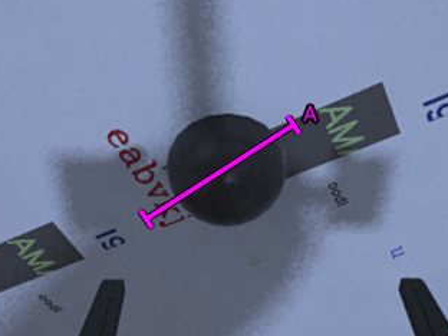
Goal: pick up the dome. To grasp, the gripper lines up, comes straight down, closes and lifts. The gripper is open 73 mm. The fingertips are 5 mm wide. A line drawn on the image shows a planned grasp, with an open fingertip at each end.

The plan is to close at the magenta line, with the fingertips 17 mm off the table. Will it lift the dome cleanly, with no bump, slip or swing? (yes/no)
no
